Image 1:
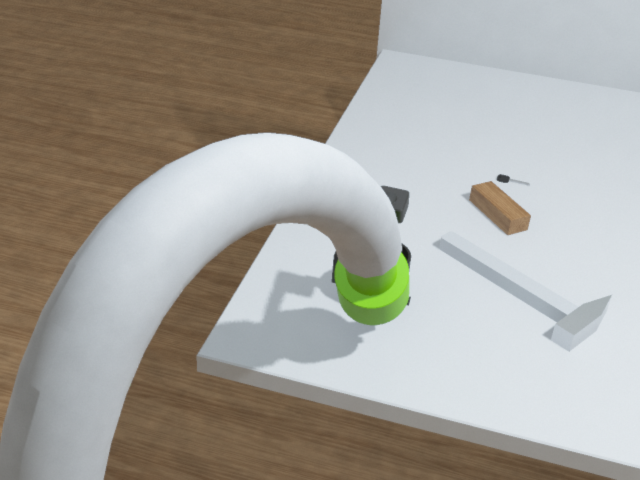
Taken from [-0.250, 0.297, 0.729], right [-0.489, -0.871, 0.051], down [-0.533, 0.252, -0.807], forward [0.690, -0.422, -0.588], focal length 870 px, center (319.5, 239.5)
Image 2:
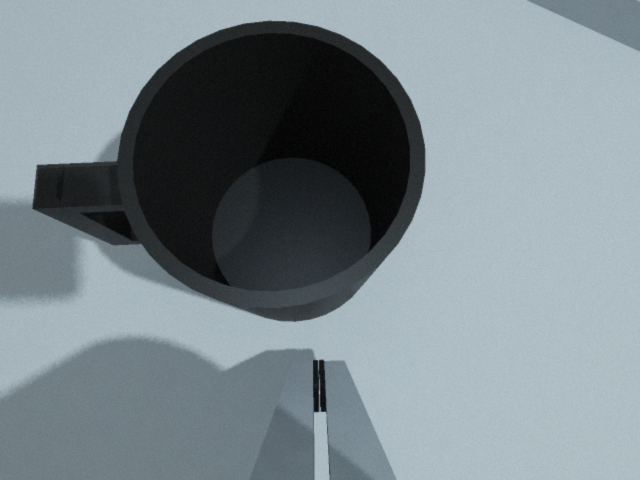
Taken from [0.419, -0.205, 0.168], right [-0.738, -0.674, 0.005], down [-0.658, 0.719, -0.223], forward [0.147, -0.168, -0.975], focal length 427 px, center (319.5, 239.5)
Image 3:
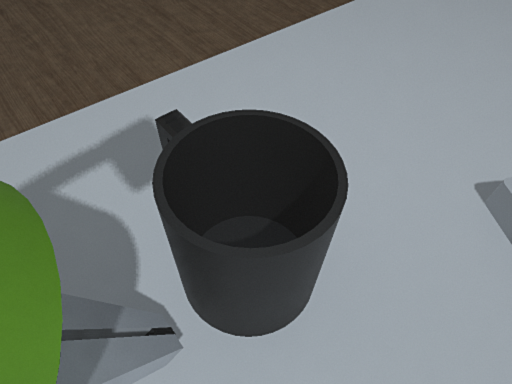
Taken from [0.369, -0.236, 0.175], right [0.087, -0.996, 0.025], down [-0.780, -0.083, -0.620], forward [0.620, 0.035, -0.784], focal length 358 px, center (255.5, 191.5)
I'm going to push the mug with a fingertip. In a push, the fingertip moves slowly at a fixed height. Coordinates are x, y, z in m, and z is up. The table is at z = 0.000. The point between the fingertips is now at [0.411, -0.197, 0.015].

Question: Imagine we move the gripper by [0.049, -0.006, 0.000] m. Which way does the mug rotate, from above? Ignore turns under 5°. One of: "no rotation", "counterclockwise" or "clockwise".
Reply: clockwise

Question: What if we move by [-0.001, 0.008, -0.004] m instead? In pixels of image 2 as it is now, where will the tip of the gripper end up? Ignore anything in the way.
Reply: [305, 389]

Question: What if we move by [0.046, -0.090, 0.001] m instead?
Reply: [388, 113]

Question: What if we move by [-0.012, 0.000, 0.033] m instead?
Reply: [352, 414]
